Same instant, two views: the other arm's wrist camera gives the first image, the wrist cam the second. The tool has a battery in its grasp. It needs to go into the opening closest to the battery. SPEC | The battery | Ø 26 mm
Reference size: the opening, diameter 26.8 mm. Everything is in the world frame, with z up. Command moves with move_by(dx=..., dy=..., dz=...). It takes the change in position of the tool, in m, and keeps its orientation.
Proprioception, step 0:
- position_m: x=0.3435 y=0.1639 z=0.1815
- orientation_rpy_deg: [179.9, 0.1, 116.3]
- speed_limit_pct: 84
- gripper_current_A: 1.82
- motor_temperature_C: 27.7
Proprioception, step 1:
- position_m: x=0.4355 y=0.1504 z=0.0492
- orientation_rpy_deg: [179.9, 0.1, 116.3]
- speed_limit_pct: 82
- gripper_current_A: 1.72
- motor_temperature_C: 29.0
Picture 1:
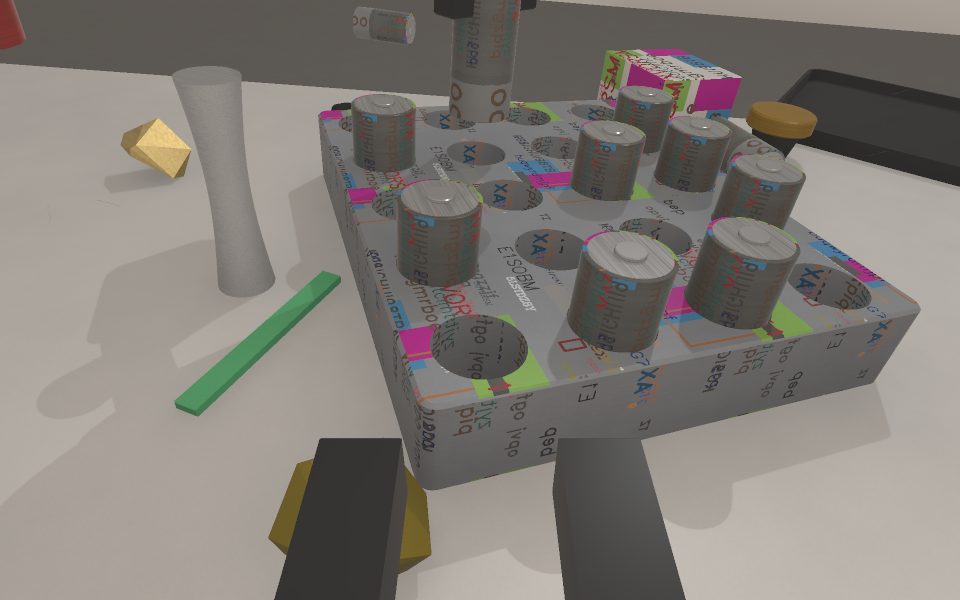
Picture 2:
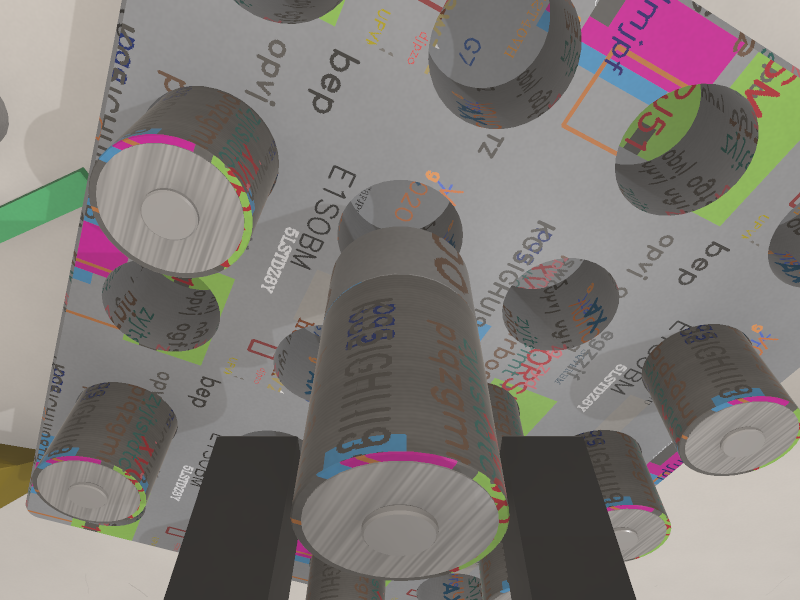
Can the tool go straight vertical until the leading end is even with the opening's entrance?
move_by(dx=0.0000, dy=0.0000, dz=-0.0182)
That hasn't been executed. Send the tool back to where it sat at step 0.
move_by(dx=-0.0920, dy=0.0135, dz=0.1323)
